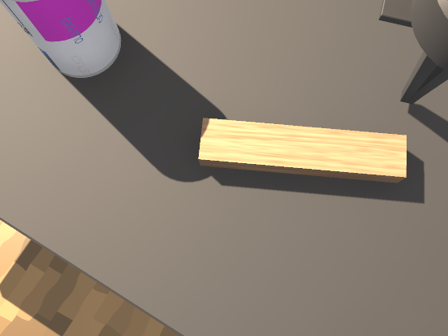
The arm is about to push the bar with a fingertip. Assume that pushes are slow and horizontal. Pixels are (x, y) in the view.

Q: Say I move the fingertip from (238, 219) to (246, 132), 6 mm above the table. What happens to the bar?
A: It slides, and turns clockwise by about 20° (seen from above).
